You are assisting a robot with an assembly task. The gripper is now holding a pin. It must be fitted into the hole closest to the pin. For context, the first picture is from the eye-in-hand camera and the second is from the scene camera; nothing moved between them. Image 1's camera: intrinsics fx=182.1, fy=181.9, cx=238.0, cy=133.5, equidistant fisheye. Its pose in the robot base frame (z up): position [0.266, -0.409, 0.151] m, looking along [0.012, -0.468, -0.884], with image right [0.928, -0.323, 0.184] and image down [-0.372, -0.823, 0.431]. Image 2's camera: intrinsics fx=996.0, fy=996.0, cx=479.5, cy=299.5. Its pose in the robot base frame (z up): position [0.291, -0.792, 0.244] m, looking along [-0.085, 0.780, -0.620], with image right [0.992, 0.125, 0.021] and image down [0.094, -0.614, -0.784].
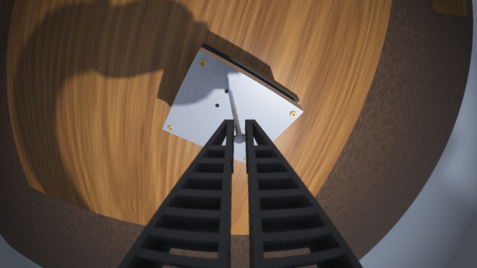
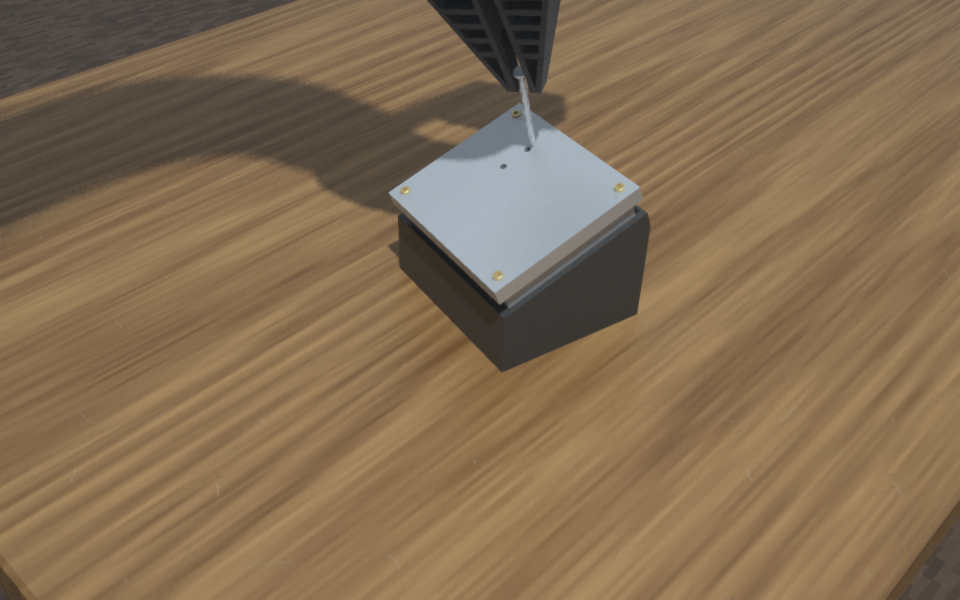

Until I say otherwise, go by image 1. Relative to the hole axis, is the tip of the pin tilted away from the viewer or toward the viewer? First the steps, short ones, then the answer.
Tip at (229, 88)
30 mm back along its center line: (236, 121)
If it were straight, that would be at (226, 119)
The difference has a component of 2.1 px away from the viewer
At about 1.61 px/mm, that's 2.1 / 1.61 = 1.3 mm
Its rear end leans asin(1.3 / 30) = 2° that way, so its tip points toward the viewer
=> Toward

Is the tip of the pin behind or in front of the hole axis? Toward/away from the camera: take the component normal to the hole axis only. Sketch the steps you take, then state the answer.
Image 1: tip at (229, 88), hole at (226, 91)
Image 2: tip at (532, 146), hole at (527, 149)
Let g be the gap along the axis, d the offset away from image 1's camera, and s the offset to the right in image 1
s ≈ 1.5 mm
In image 1 it looks -1.7 mm out along the axis: 0.5 g + 0.86 d - 0.01 s = -1.7
In image 2 it looks 0.6 mm out along the axis: 0.76 g - 0.49 d - 0.41 s = 0.6
Solving: g = 0.2 mm, d = -2.1 mm
=> In front

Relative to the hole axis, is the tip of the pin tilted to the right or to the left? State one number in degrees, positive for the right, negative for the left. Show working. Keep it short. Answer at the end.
Tip at (229, 88)
30 mm back along its center line: (236, 121)
If it were straight, that would be at (226, 119)
The difference has a component of 9.8 px to the right
At about 2.08 px/mm, that's 9.8 / 2.08 = 4.7 mm
Its rear end leans asin(4.7 / 30) = 9° that way, so its tip points to the left
=> -9
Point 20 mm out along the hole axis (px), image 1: (224, 110)
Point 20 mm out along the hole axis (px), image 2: (515, 111)
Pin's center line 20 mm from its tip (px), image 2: (527, 111)
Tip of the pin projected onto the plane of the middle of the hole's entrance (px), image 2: (533, 146)
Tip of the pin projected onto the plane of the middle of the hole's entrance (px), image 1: (229, 88)

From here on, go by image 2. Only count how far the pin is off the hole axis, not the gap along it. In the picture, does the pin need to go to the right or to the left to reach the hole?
It needs to go to the left.

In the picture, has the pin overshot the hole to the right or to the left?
It has overshot to the right.
